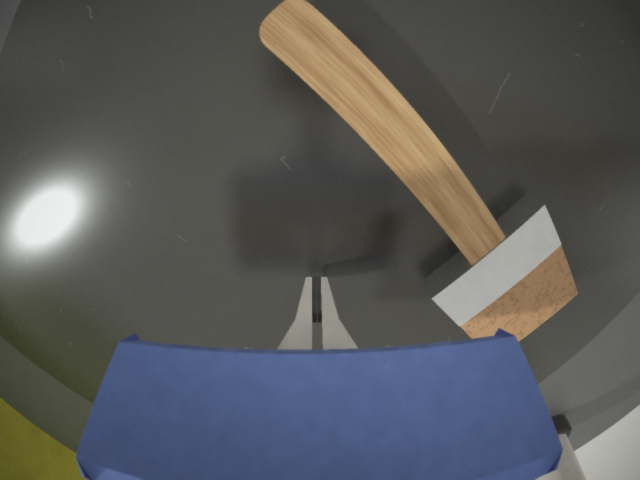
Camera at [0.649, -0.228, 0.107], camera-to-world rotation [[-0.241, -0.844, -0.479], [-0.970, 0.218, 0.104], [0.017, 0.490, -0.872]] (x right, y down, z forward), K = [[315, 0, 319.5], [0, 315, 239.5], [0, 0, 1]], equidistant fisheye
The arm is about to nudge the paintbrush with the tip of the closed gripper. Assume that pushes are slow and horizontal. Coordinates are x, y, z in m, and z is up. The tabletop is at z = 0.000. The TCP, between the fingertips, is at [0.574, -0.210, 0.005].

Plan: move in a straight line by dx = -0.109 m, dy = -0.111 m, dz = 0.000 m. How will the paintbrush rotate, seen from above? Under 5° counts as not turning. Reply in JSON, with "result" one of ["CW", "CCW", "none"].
{"result": "none"}

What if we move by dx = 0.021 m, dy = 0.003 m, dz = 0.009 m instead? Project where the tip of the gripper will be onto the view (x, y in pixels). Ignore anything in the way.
[294, 252]

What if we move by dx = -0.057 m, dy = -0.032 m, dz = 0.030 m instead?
[417, 401]
